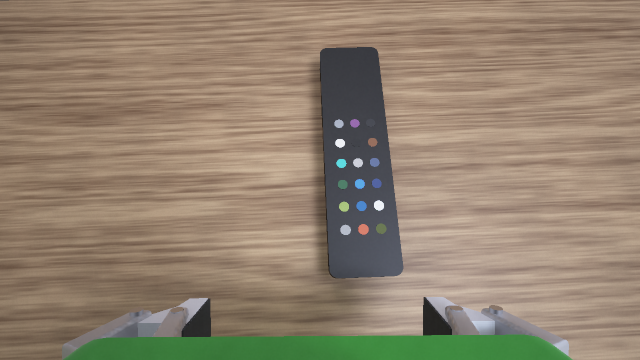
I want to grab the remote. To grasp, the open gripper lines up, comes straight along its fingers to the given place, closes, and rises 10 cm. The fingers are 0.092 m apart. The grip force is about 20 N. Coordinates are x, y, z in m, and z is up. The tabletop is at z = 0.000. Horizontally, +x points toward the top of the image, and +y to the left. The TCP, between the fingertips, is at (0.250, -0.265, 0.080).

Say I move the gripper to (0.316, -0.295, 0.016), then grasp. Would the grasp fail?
No

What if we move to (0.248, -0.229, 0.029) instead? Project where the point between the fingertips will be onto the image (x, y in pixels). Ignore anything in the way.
(255, 312)

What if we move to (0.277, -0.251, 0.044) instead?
(291, 260)

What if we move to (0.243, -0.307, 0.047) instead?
(396, 327)

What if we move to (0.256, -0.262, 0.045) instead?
(311, 300)

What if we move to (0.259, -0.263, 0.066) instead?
(311, 295)

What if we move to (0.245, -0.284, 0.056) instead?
(354, 325)

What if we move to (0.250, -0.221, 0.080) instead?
(213, 318)
